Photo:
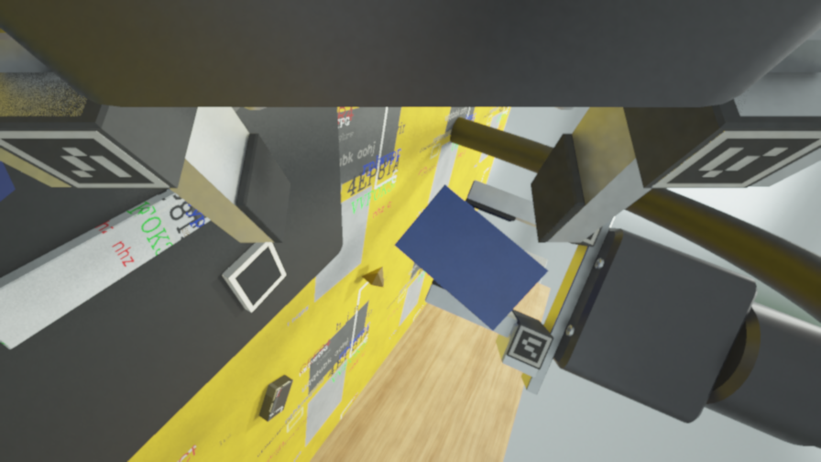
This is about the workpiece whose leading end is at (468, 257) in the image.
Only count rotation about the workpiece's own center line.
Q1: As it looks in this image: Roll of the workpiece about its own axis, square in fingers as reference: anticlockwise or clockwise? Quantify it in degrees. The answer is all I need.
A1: 18.3° clockwise
